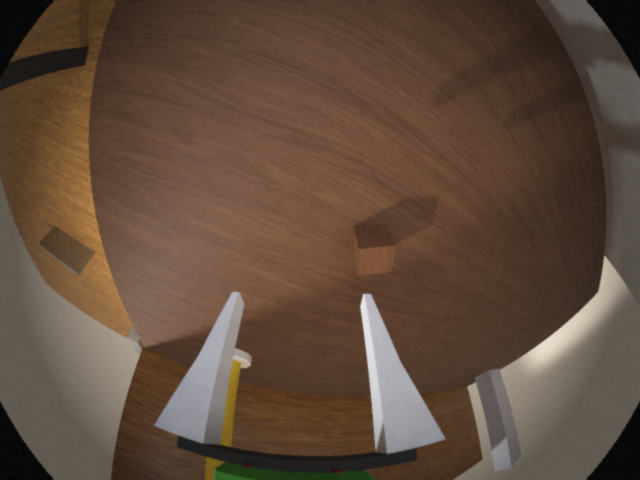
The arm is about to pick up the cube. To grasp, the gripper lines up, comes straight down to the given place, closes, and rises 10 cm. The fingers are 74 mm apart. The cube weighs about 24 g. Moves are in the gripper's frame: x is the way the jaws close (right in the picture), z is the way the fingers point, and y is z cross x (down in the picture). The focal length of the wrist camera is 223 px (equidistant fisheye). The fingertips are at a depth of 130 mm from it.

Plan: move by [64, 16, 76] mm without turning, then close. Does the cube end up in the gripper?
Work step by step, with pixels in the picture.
Open fingertips: [336, 240] and [413, 240]
Their height above the table: 24 mm
Way in: clear.
The fingers overlap it by 10 mm from their tips.
Width at the pads: 34 mm
Once gripped, the pads press on it head-on.
Weight: about 24 g
Center of mass: [372, 249], 15 mm horizontally from the middle of where it's gripped
The pads can hold that.
Answer: Yes.
